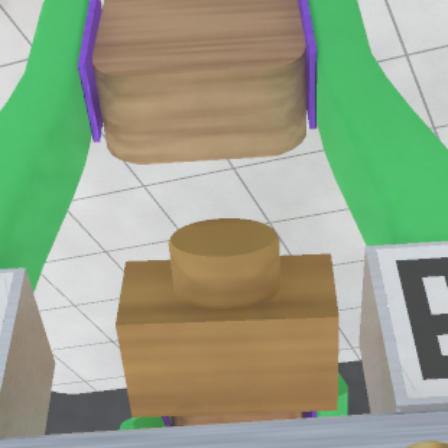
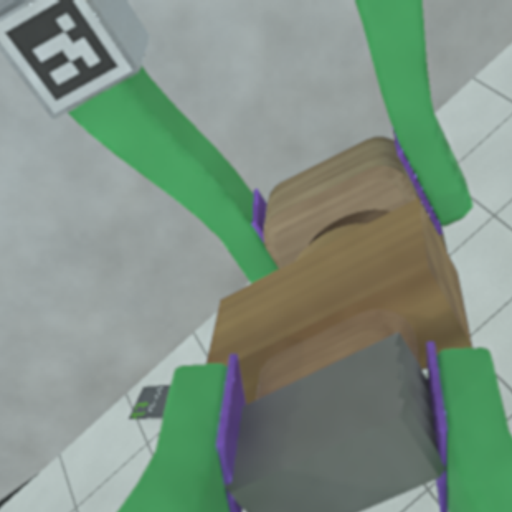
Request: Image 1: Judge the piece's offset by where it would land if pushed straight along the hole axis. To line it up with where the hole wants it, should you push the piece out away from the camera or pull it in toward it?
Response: Push out
